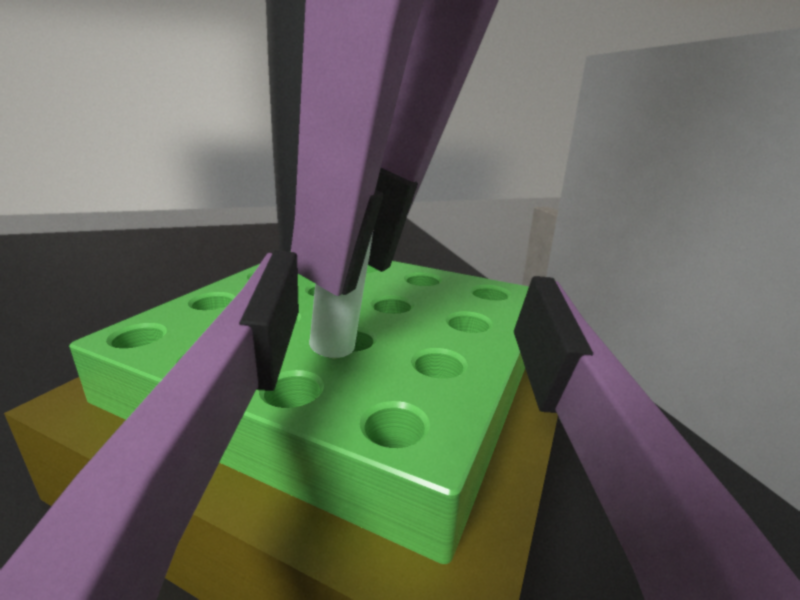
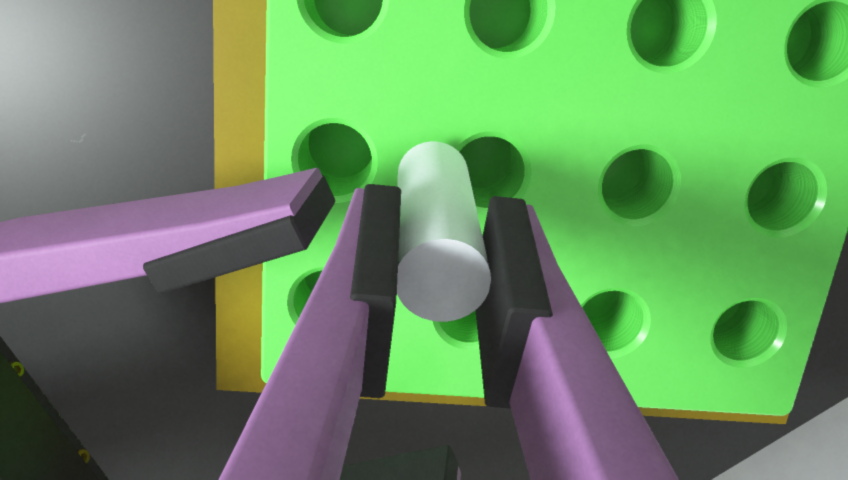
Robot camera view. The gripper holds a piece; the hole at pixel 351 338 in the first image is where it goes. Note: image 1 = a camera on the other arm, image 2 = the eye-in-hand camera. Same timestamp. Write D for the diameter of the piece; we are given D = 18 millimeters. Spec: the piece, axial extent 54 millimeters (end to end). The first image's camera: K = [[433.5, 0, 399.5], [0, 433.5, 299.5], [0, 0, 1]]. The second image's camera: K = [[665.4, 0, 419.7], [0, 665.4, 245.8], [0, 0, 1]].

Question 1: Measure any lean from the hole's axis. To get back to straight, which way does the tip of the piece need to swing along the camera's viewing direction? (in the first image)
Toward the camera
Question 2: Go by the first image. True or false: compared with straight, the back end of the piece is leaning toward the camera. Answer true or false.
true
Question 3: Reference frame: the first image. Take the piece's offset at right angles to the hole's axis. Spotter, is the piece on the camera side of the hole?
Yes
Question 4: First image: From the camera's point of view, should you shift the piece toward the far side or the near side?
The far side
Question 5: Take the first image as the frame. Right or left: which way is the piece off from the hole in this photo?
It's off to the left.
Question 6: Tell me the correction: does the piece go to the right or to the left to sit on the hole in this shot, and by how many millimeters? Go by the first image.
To the right, 8 millimeters
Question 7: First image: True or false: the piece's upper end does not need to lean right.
true
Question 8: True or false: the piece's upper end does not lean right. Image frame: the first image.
false
